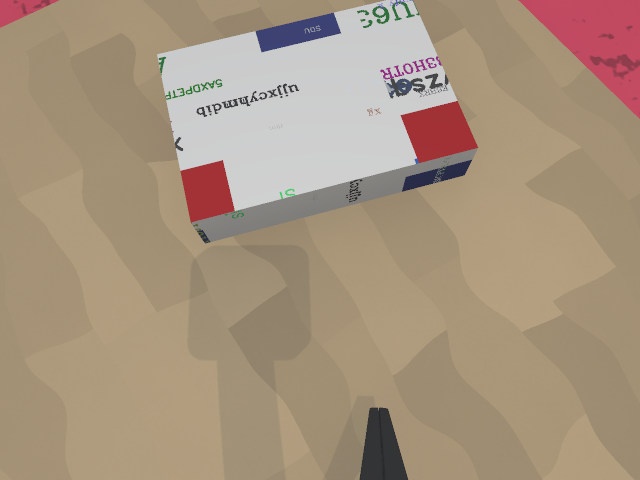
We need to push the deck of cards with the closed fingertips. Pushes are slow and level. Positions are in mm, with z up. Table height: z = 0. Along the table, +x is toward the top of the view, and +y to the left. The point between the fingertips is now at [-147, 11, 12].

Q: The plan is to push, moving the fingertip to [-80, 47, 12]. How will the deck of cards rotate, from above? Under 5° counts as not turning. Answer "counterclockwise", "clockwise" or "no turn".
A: clockwise
